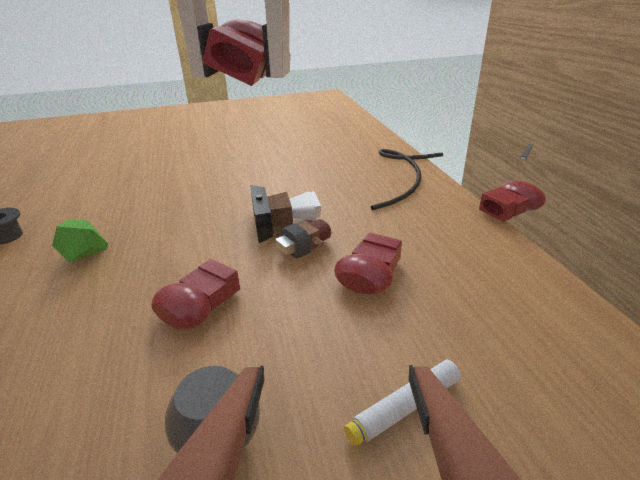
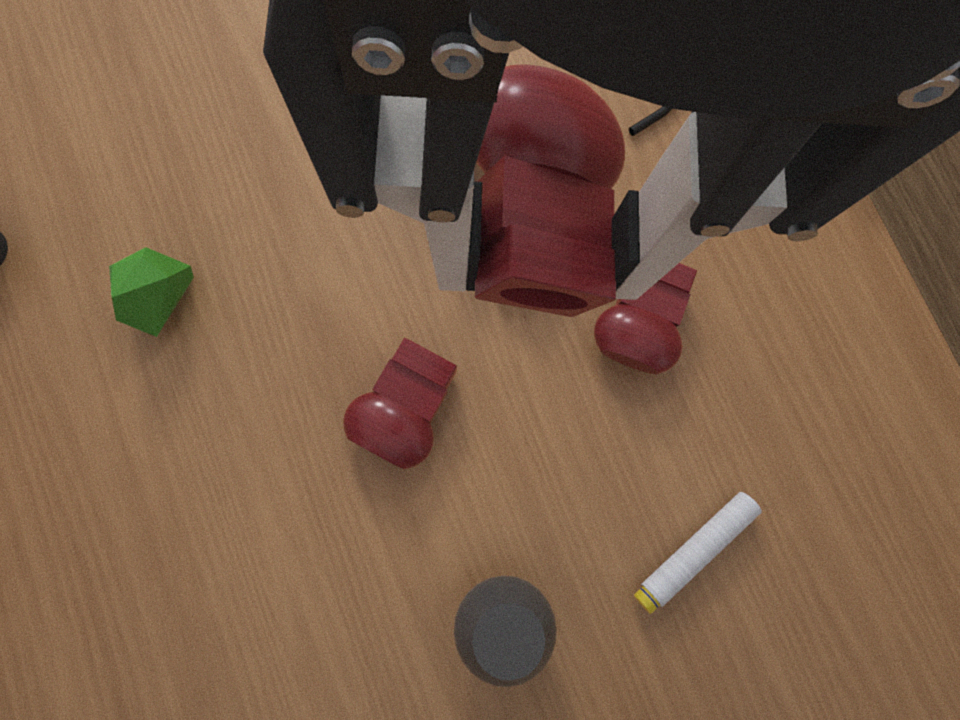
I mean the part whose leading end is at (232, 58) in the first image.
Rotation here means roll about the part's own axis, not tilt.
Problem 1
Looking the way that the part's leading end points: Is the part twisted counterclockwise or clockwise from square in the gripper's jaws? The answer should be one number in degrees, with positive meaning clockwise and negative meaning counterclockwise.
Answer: -24.4
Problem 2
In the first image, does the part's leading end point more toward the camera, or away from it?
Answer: toward
